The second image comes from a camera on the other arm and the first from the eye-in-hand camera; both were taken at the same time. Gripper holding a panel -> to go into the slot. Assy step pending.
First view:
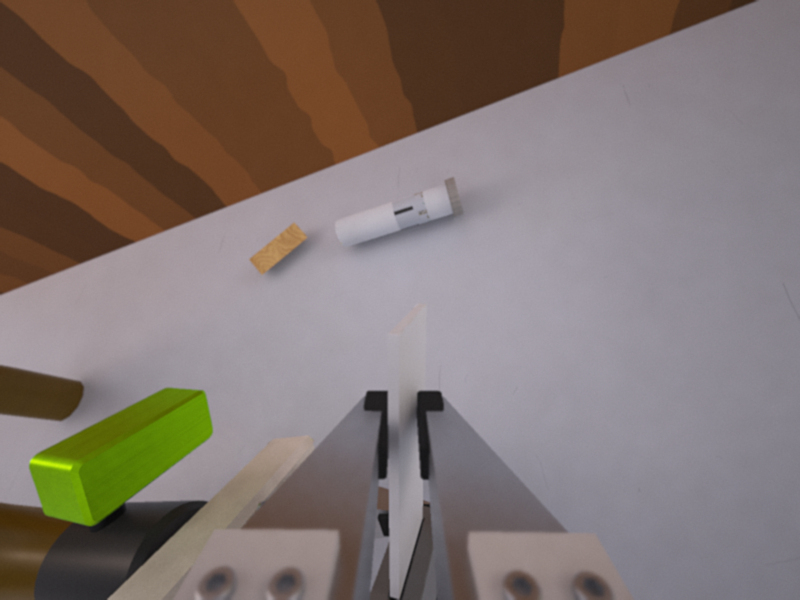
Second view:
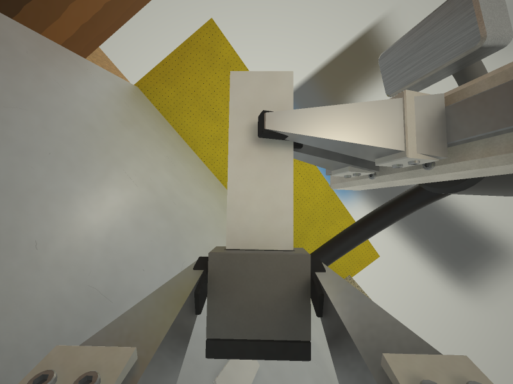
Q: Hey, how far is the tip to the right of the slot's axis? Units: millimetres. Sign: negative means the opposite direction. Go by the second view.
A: 0

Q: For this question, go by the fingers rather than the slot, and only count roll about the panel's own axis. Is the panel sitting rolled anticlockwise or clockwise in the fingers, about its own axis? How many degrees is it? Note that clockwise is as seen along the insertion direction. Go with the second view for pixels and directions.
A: clockwise, 16°
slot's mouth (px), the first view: [408, 553]
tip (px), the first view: [408, 553]
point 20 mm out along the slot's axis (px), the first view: [408, 502]
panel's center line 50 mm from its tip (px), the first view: [408, 417]
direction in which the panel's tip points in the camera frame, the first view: [0.00, 0.97, 0.24]
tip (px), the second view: [259, 249]
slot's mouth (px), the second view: [259, 249]
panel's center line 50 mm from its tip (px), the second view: [260, 137]
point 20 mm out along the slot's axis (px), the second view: [259, 203]
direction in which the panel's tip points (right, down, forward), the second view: [-0.01, 1.00, -0.08]
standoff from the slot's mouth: 0 mm
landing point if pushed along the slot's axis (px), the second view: [259, 249]
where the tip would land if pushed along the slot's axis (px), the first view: [408, 553]

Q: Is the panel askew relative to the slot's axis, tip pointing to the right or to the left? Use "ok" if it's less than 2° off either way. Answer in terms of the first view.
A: ok
